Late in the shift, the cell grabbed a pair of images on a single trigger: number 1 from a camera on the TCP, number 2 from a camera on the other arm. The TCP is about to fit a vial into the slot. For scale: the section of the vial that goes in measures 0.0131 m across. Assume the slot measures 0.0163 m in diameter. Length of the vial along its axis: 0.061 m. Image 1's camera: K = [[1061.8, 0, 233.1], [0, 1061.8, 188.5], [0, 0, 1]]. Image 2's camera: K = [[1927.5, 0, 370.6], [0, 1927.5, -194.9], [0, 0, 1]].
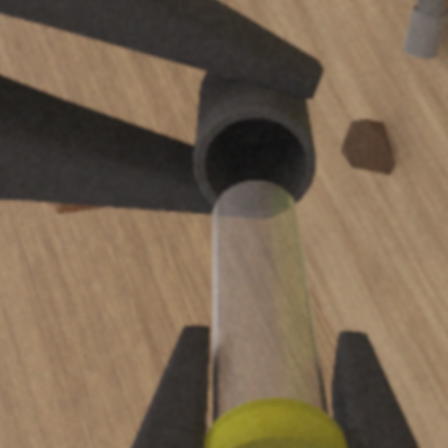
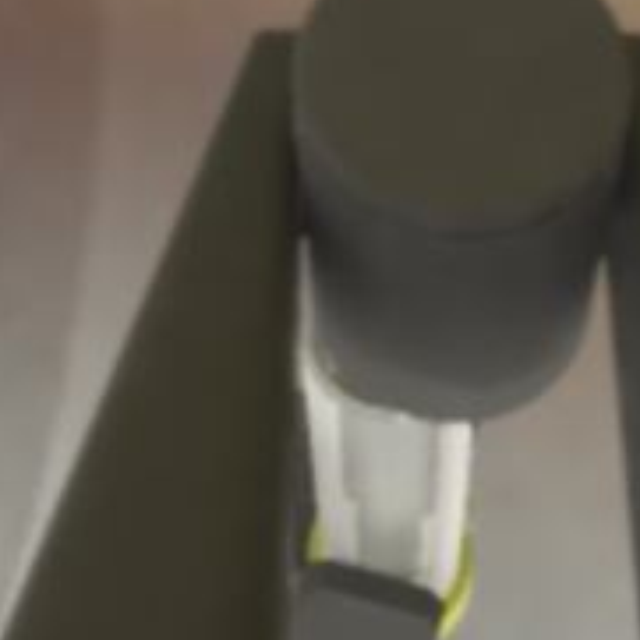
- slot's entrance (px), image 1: [255, 165]
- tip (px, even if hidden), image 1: [255, 216]
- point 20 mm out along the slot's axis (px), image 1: [257, 224]
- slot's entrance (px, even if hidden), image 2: [450, 288]
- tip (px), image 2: [390, 329]
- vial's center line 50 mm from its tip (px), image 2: [390, 537]
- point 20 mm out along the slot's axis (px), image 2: [445, 398]
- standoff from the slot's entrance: 9.2 mm
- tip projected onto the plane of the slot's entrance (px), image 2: [389, 276]
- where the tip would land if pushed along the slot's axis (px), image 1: [254, 189]
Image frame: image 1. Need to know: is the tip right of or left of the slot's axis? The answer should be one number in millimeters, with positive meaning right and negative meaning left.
-0.4
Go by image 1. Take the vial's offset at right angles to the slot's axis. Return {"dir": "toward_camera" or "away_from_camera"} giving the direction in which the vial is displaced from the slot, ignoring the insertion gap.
{"dir": "away_from_camera"}
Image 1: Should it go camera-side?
Yes.
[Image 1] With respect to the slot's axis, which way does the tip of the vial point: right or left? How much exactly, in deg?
left, 1.0°
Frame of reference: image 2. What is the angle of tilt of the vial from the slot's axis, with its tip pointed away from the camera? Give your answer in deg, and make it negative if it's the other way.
-1.0
